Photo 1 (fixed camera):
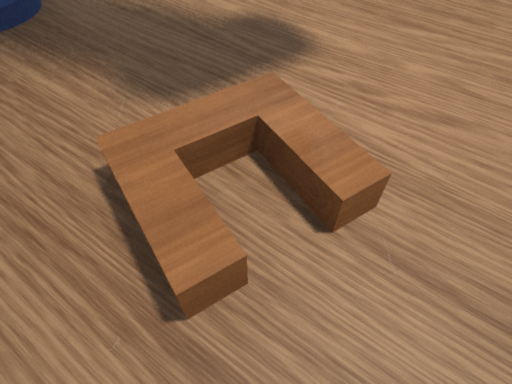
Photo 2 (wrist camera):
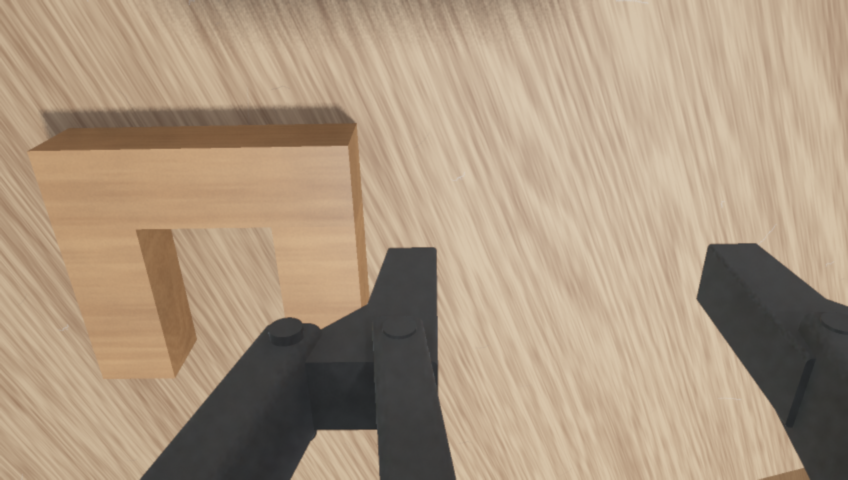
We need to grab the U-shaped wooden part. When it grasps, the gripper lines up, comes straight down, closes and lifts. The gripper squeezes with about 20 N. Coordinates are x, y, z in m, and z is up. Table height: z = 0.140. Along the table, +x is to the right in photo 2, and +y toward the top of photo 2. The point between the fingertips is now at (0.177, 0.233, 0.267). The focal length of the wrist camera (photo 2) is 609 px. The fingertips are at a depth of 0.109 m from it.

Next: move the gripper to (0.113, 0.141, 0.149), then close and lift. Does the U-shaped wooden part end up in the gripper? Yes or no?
Yes

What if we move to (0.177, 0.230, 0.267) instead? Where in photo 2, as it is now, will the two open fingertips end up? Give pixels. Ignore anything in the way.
(437, 290) and (698, 287)
